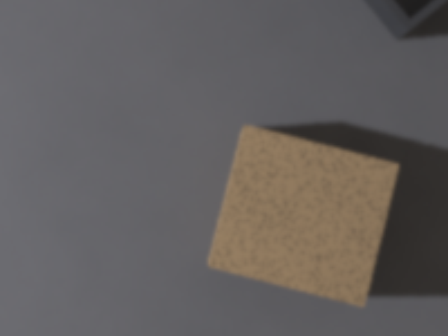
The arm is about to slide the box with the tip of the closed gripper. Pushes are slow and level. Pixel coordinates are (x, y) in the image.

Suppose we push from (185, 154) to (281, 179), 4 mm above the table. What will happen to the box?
It slides, and turns clockwise by about 25° (seen from above).
